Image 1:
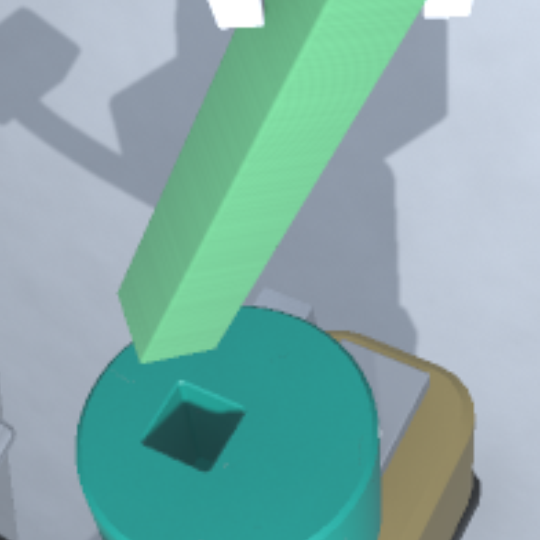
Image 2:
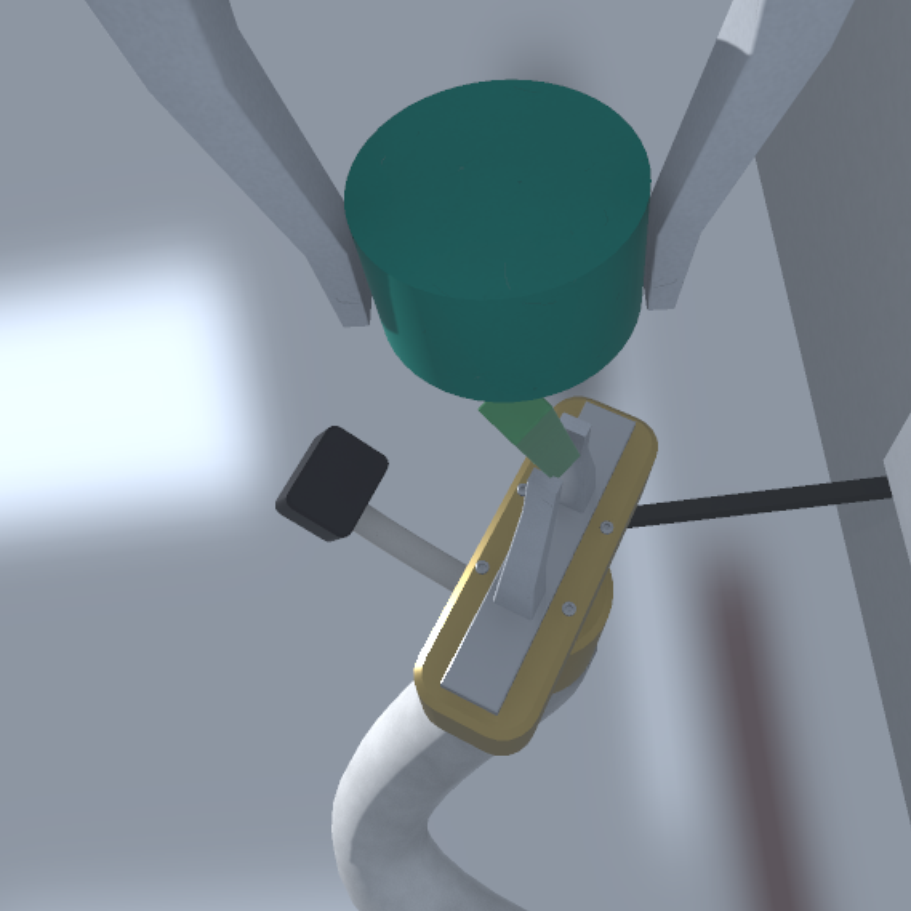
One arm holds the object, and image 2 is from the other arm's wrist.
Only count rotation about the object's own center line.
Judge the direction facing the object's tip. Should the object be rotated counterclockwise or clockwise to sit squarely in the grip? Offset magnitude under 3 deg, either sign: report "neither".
Counterclockwise
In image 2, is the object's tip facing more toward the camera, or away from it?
Toward
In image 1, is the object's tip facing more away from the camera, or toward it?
Away
